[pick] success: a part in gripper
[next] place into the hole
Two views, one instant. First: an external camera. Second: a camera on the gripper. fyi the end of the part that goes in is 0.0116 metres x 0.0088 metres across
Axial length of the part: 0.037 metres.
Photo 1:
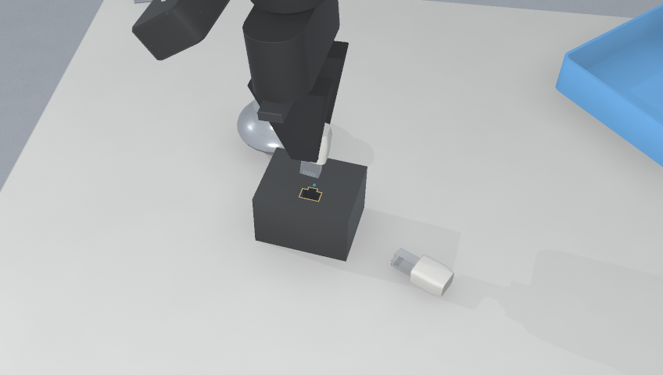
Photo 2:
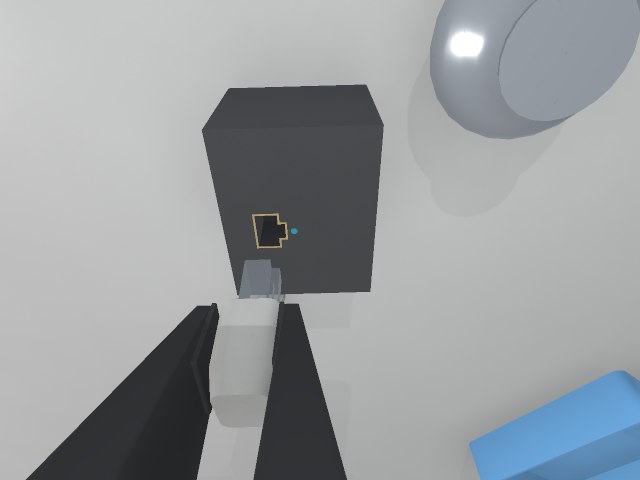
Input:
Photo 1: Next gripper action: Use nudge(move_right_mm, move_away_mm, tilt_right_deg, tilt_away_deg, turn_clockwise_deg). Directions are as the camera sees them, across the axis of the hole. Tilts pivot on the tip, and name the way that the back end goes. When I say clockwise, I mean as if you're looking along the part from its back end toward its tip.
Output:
nudge(0.0, 0.0, -5, 1, 0)
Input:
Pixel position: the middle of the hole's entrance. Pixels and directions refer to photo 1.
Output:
(310, 194)
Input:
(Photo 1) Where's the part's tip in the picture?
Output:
(310, 172)
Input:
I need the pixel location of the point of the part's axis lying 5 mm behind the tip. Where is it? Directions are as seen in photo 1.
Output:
(311, 166)
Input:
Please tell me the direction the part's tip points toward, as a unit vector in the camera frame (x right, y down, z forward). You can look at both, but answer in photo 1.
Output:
[-0.11, 0.66, 0.74]
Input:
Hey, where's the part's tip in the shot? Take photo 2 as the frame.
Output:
(260, 274)
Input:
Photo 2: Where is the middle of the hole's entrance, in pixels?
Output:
(267, 231)
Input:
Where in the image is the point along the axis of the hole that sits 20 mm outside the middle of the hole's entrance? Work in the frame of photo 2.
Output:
(260, 274)
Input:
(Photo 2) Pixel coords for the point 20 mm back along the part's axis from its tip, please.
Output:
(252, 337)
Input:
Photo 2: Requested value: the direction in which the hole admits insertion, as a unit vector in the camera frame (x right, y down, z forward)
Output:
[-0.02, -0.60, 0.80]
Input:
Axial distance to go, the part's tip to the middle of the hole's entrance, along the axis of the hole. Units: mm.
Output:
20.1 mm
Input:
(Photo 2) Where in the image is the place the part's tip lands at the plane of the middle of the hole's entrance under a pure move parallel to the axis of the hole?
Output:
(267, 231)
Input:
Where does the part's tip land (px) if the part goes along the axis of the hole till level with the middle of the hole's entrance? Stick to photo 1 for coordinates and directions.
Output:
(310, 194)
